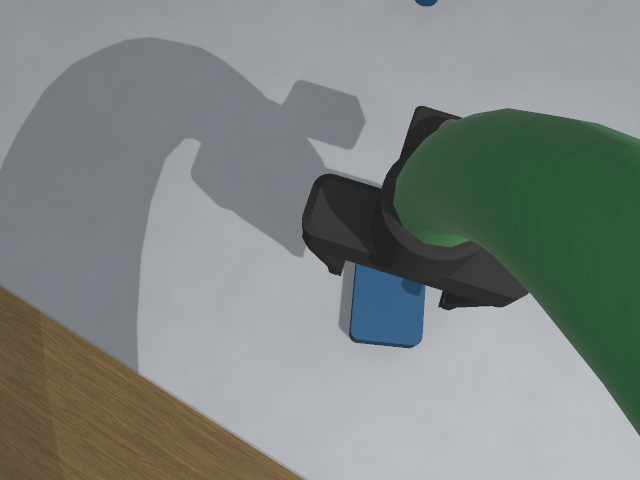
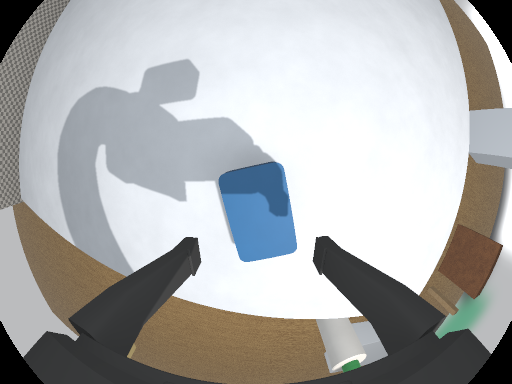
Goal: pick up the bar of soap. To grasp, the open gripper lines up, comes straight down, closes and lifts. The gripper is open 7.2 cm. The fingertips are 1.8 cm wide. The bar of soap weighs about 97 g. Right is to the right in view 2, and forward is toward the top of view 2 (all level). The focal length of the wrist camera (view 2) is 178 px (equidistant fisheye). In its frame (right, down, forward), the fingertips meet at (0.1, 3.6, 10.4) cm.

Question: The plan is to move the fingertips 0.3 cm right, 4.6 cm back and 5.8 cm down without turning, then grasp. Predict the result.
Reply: It slips out as the fingers close.

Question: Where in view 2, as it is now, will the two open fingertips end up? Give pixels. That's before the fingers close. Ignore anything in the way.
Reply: (224, 260) and (294, 260)

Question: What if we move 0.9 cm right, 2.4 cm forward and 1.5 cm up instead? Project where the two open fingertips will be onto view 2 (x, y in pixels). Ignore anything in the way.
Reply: (202, 224) and (343, 222)

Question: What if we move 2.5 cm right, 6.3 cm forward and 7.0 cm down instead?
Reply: (245, 149) and (320, 150)

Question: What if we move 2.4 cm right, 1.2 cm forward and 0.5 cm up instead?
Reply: (235, 237) and (354, 232)

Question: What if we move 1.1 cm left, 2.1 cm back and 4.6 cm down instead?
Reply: (205, 244) and (284, 245)

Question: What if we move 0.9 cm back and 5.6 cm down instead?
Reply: (218, 228) and (295, 228)

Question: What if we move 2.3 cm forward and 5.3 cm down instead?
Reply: (215, 195) and (298, 195)
